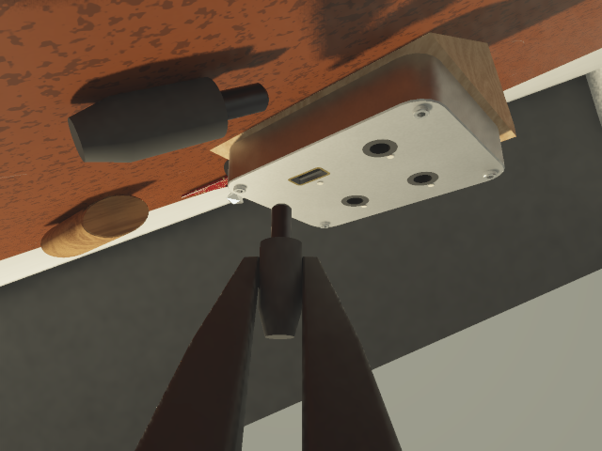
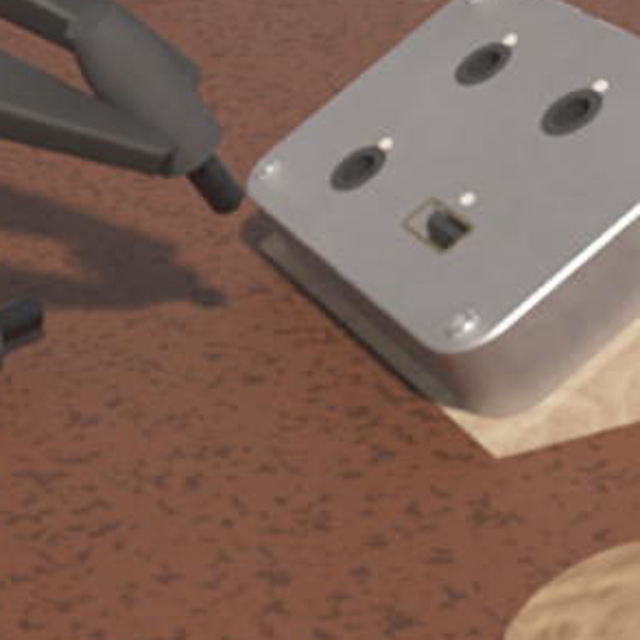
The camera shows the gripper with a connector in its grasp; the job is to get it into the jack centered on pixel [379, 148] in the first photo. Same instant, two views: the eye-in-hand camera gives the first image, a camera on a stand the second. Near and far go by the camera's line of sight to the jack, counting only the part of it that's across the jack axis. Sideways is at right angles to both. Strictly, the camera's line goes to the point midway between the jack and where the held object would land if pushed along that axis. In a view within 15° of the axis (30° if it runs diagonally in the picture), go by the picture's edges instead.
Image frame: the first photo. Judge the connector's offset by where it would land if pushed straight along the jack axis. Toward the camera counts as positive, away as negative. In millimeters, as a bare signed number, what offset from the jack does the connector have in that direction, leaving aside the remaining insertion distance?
6
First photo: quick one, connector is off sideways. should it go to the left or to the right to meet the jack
to the right
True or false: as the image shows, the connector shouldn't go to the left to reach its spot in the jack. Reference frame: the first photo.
True
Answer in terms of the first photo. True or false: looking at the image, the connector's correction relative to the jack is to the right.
True
